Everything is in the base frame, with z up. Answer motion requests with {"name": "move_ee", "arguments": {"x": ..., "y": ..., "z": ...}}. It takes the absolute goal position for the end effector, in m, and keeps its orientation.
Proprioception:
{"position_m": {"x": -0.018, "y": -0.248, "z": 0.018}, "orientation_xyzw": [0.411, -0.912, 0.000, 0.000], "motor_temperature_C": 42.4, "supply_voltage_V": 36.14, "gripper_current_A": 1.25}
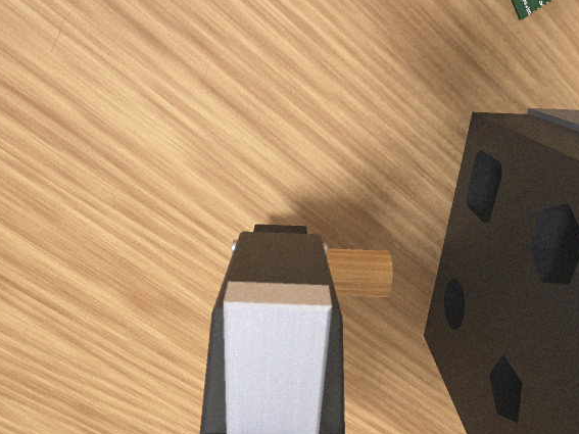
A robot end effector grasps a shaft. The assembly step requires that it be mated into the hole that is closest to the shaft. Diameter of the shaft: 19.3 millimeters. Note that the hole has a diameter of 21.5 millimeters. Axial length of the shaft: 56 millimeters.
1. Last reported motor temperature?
42.4 C
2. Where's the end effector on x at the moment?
-0.018 m
